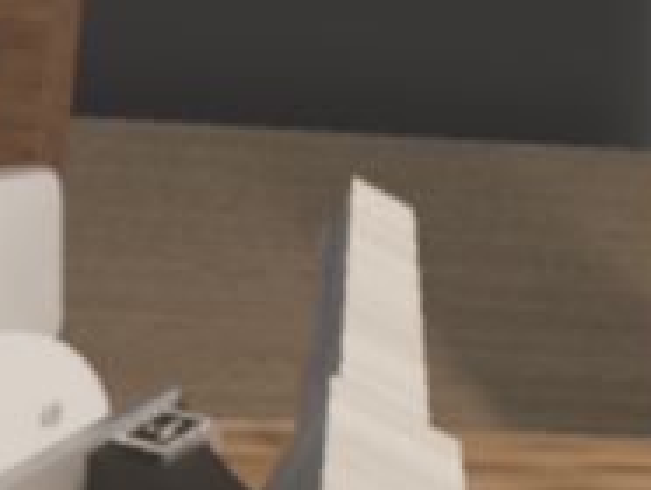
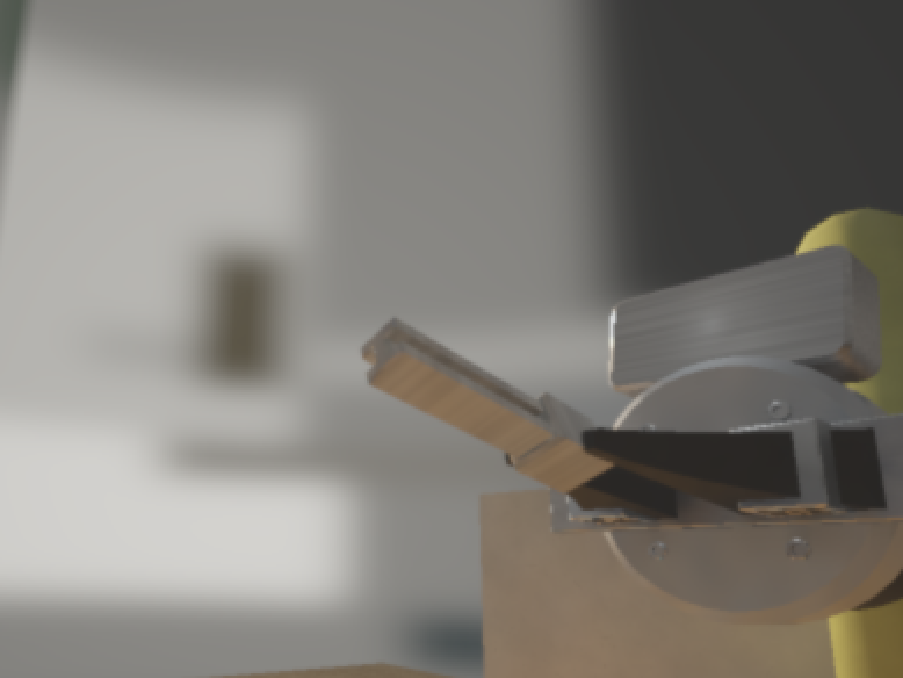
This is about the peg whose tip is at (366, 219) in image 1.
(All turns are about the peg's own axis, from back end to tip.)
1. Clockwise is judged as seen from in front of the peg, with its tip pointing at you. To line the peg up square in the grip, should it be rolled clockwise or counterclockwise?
Clockwise

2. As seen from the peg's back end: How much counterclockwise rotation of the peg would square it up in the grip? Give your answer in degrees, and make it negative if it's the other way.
26.0

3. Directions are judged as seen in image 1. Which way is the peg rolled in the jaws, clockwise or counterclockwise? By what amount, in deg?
Clockwise, 26.0°

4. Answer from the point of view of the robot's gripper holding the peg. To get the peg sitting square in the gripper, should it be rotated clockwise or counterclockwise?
Counterclockwise
